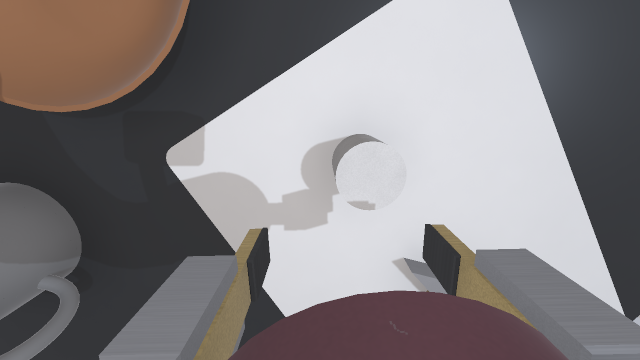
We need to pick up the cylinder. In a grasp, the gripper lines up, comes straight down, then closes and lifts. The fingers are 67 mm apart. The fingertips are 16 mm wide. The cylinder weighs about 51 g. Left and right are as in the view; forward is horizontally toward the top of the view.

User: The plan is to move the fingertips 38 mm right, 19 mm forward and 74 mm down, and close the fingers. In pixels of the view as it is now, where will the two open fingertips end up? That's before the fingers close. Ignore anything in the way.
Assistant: [342, 166] and [440, 163]

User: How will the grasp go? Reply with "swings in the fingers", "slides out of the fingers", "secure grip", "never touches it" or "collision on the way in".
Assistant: collision on the way in

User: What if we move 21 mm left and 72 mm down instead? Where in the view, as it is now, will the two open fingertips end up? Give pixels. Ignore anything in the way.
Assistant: [258, 193] and [353, 190]

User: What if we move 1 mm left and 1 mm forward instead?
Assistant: [266, 242] and [421, 239]
